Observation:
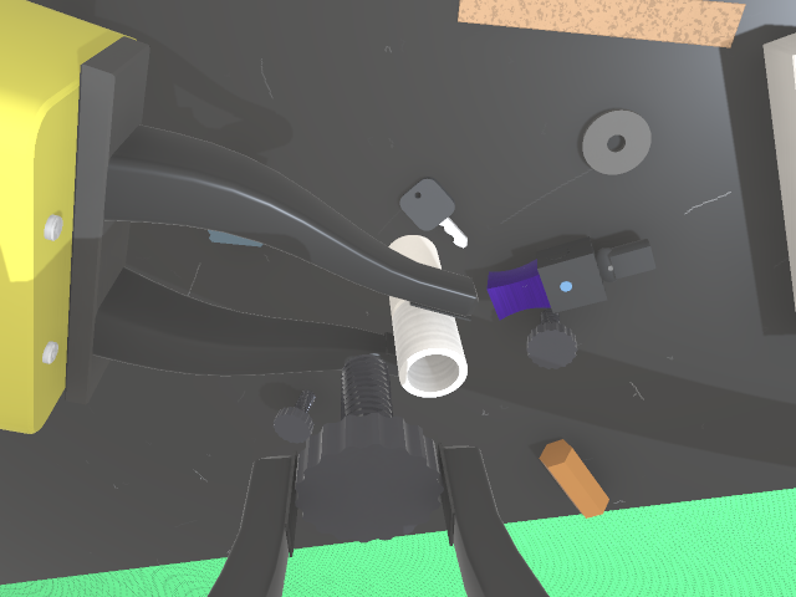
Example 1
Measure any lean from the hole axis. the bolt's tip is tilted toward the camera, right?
no
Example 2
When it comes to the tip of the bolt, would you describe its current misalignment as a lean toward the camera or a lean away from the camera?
Away
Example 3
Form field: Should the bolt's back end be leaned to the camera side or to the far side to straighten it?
The back end should be leaned 5° to the far side.
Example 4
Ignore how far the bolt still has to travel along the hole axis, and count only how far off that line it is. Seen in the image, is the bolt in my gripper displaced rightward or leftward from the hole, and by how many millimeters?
Leftward, 16.9 mm
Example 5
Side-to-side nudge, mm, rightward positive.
16.9 mm
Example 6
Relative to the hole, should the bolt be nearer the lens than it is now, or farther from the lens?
Farther
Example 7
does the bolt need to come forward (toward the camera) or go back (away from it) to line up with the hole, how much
back, 4.3 mm
